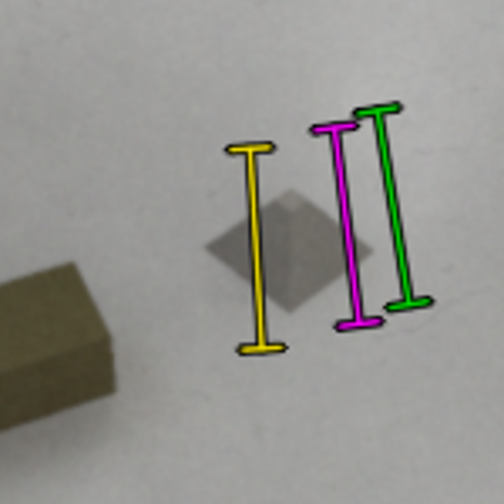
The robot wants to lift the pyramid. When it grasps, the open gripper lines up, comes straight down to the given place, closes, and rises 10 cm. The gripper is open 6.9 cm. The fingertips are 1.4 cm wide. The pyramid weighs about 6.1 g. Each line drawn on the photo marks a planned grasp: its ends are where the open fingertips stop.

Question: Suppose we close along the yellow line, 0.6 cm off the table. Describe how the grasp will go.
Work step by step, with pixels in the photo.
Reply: Open fingertips: (250, 148) and (261, 348)
Way in: clear.
The fingers overlap it by 1.1 cm from their tips.
They meet a corner or a slope.
That's too steep for friction to hold.
Answer: It slips out of the fingers as they lift.
